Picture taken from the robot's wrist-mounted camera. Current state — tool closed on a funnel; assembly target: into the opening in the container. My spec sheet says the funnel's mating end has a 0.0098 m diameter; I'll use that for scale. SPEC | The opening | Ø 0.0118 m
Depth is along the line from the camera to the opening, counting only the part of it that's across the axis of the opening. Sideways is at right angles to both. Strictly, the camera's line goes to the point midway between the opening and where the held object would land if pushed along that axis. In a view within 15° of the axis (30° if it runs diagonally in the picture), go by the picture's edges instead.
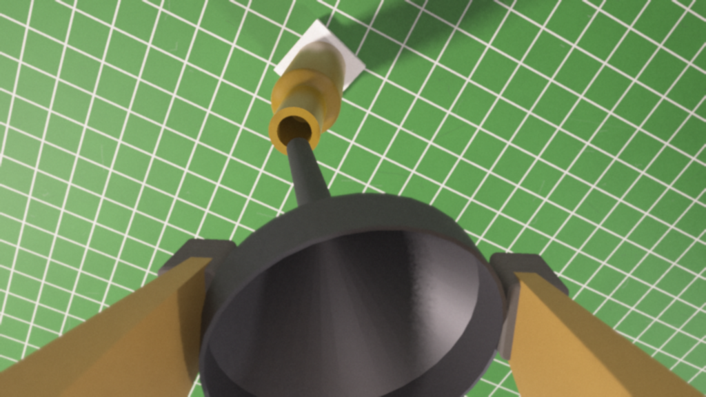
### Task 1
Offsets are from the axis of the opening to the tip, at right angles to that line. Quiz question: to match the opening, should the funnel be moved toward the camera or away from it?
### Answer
Toward it
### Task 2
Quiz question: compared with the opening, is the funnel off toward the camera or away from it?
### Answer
Away from it
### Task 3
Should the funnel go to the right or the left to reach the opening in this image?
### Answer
The left
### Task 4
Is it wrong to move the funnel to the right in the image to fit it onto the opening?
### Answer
Yes
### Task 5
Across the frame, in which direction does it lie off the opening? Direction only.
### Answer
right
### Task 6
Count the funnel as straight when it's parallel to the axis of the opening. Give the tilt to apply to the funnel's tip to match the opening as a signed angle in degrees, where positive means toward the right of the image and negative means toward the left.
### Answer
+15°
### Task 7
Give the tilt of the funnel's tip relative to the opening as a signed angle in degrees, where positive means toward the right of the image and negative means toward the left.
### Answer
-15°
